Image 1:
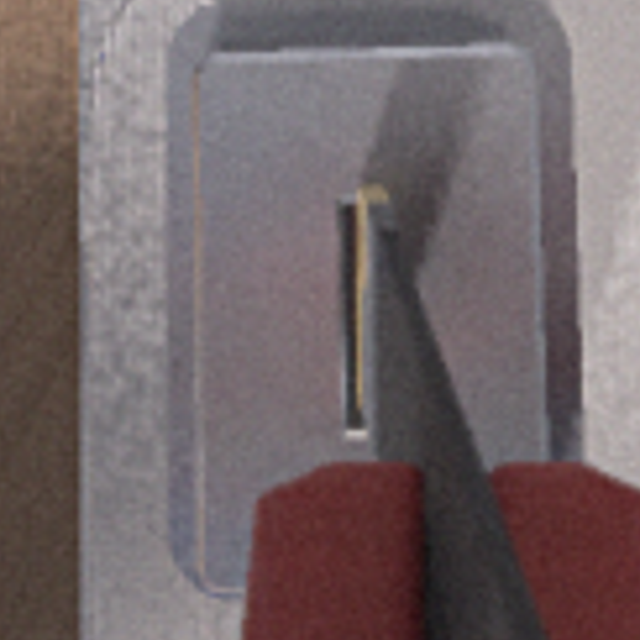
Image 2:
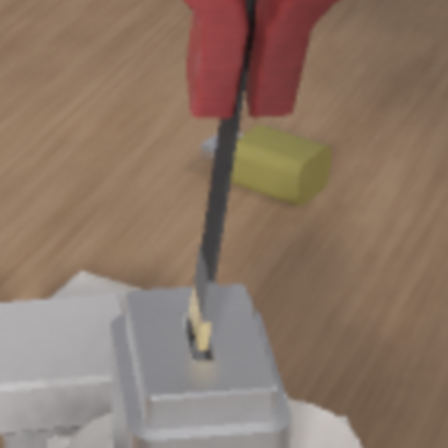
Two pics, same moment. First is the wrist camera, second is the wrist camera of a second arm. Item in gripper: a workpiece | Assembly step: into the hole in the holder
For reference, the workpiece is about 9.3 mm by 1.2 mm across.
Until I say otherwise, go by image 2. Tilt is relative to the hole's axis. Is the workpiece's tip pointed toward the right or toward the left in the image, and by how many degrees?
Toward the left, 6°
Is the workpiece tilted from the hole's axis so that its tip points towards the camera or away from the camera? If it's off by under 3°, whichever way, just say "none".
none
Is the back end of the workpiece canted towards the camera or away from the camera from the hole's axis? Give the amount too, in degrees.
away, 1°
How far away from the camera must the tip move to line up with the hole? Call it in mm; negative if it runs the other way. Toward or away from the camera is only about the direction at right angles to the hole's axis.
-1.4
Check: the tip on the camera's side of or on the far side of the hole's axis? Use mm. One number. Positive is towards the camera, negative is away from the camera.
-1.4
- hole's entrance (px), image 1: (368, 316)
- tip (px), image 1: (370, 286)
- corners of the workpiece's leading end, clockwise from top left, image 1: (358, 185), (382, 184), (382, 388), (357, 389)
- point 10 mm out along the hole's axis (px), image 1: (358, 375)
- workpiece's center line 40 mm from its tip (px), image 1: (462, 615)
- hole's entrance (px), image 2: (198, 336)
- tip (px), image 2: (198, 329)
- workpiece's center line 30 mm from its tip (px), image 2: (229, 120)
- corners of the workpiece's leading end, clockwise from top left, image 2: (189, 309), (198, 309), (206, 349), (197, 349)
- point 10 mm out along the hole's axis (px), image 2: (200, 270)
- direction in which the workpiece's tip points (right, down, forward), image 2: [-0.15, 0.83, 0.53]
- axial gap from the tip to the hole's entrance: 0.2 mm
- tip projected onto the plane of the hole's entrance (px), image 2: (198, 330)
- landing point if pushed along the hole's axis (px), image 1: (370, 285)
